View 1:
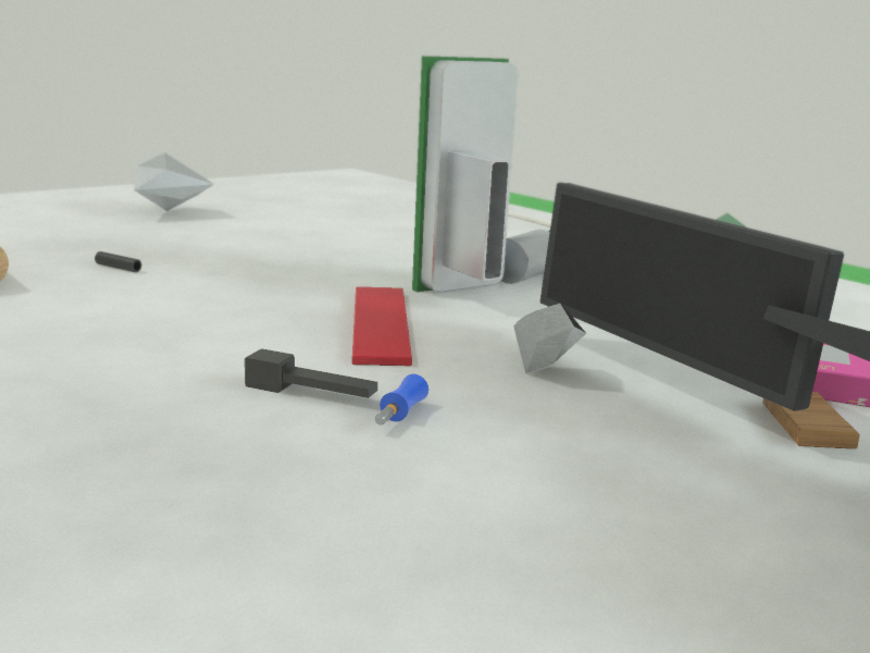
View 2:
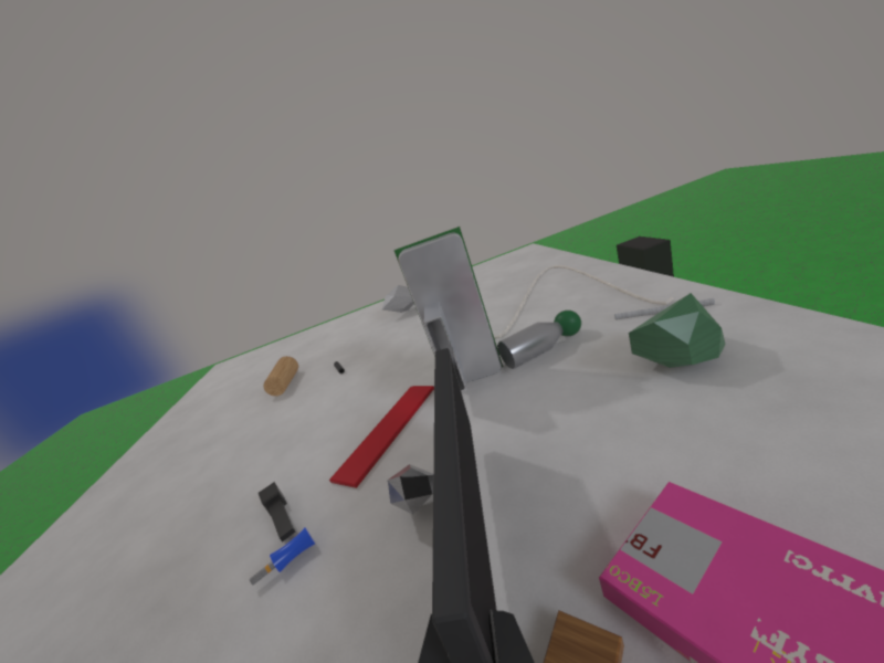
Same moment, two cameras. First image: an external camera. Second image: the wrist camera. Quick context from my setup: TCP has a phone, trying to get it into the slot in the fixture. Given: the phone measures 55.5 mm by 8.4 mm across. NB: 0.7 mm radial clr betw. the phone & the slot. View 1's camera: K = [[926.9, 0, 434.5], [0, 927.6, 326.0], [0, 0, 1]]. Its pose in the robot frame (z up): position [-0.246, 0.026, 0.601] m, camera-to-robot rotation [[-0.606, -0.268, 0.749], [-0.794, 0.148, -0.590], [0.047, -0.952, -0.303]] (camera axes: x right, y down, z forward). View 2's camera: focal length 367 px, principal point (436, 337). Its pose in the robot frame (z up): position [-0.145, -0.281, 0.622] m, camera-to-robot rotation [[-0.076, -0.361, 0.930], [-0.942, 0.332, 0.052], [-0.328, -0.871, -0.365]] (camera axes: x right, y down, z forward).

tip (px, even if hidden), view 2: (453, 390)
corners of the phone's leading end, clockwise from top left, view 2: (435, 351), (447, 348), (469, 425), (458, 427)
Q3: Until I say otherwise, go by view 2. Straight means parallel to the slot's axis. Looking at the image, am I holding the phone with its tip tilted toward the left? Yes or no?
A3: No
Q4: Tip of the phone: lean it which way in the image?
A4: Left
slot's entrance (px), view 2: (446, 357)
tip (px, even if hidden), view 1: (554, 243)
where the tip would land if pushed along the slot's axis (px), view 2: (449, 360)
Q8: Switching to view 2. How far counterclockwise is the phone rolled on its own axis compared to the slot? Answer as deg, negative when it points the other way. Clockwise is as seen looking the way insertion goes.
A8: -4
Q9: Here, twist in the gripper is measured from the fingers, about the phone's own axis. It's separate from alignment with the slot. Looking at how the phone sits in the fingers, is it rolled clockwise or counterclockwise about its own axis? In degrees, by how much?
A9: 15° counterclockwise
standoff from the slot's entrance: 40.9 mm
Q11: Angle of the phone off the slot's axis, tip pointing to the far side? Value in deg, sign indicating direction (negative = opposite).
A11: -1
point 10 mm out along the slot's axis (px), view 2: (447, 363)
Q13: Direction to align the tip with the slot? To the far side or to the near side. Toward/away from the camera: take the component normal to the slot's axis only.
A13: near side
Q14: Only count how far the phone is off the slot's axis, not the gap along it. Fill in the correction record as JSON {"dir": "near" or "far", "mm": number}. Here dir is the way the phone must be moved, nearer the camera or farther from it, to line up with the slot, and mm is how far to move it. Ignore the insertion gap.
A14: {"dir": "near", "mm": 2.2}
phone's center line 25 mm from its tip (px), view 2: (455, 414)
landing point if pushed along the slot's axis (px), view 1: (498, 226)
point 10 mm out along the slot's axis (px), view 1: (509, 225)
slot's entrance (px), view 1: (496, 221)
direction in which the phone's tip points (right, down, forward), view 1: [-0.54, -0.29, 0.79]
